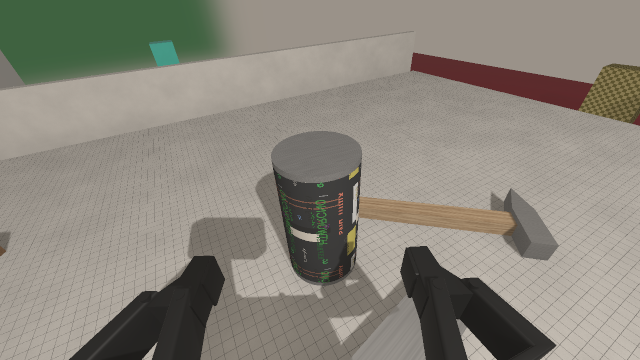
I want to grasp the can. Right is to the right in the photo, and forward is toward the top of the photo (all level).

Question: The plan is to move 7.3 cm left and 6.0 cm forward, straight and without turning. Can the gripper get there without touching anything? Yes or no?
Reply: No

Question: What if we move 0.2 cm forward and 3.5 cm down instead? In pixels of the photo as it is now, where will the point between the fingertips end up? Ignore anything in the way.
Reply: (315, 295)

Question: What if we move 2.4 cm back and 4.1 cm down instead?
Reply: (314, 349)

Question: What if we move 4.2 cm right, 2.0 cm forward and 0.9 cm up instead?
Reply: (386, 219)

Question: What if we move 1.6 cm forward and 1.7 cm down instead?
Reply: (313, 257)
